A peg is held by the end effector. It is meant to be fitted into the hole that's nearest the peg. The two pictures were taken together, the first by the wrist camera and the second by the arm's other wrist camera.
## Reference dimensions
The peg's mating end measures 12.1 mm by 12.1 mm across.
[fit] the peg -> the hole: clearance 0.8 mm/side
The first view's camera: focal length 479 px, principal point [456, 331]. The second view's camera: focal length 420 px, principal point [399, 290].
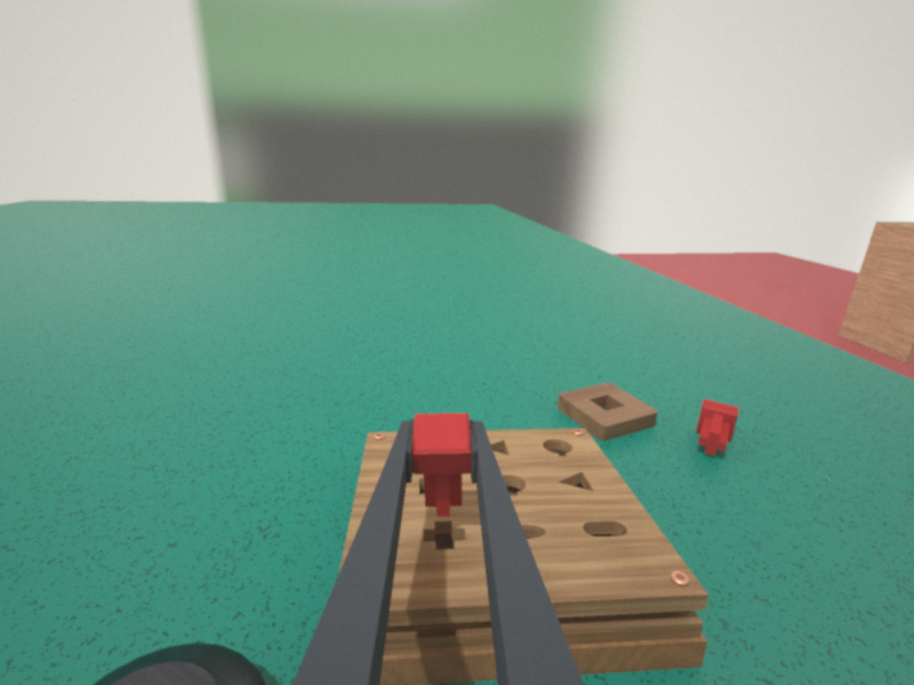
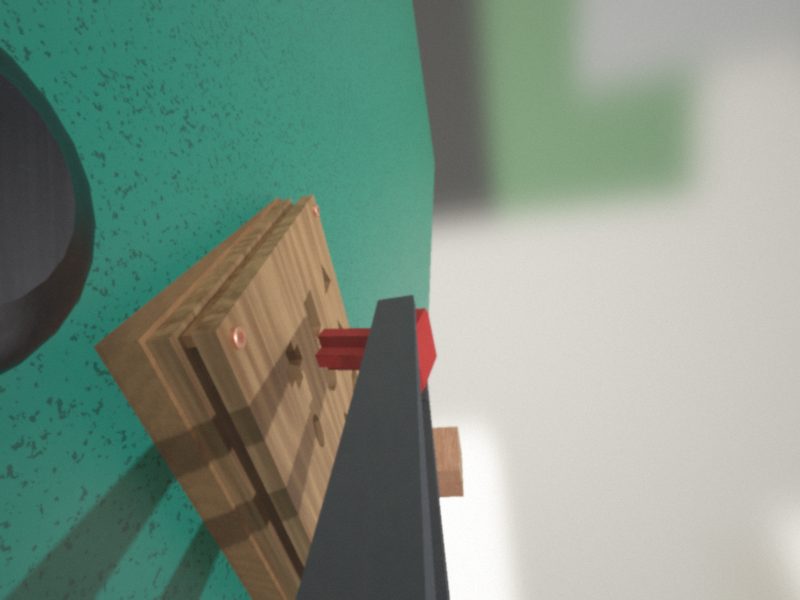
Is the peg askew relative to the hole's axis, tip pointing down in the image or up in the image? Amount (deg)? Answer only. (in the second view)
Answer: 7° up
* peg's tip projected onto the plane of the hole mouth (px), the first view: [443, 523]
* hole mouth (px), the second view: [294, 365]
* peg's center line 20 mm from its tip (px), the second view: [386, 349]
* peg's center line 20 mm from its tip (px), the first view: [442, 458]
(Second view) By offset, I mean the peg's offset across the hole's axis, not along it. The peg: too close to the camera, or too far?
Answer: Too far
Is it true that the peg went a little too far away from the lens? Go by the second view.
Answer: Yes
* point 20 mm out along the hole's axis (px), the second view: [361, 355]
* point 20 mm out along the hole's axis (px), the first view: [445, 480]
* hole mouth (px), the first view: [444, 534]
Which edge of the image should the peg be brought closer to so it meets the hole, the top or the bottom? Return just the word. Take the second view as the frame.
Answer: bottom
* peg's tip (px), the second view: [326, 349]
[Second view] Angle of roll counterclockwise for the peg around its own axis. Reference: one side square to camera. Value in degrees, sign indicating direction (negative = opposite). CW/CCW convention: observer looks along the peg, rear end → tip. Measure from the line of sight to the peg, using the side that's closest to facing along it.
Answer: 34
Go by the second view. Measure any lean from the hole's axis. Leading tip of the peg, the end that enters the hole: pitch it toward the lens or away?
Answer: Toward the lens
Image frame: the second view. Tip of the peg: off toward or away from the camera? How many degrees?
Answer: Away, 15°
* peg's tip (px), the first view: [443, 501]
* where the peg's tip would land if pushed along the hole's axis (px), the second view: [299, 353]
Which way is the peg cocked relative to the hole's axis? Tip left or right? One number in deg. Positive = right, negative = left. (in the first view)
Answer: 2
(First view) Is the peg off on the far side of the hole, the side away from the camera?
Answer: Yes
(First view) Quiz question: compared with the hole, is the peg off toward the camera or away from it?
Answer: Away from it
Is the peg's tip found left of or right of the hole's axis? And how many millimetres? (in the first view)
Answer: 0.4 mm left
